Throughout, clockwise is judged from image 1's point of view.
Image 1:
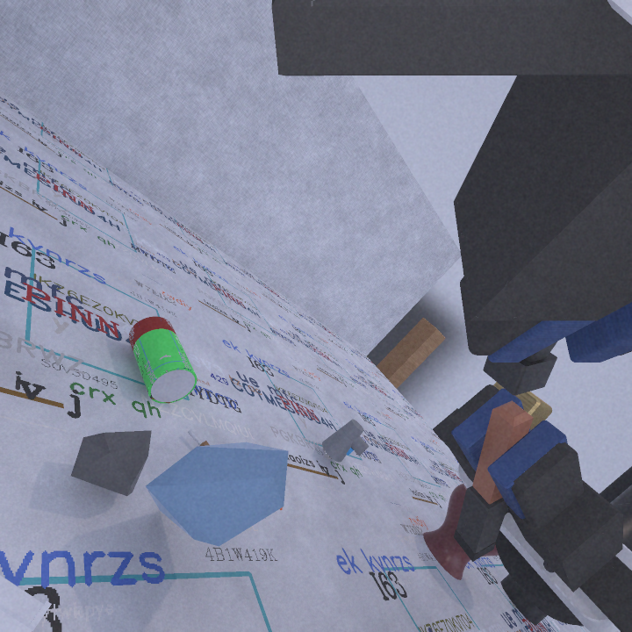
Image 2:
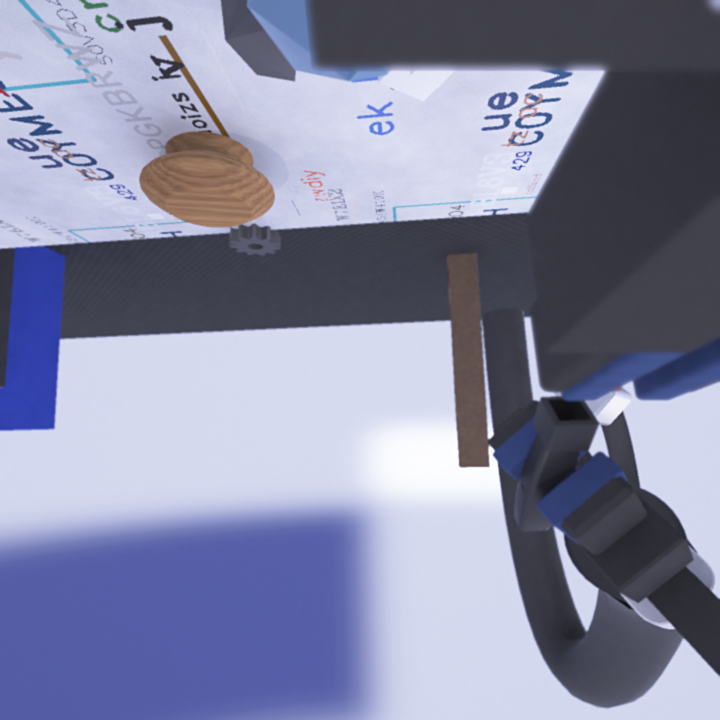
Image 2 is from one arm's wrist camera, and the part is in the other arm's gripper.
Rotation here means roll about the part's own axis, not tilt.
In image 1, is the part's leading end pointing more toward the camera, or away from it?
away
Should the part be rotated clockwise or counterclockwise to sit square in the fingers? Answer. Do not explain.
clockwise
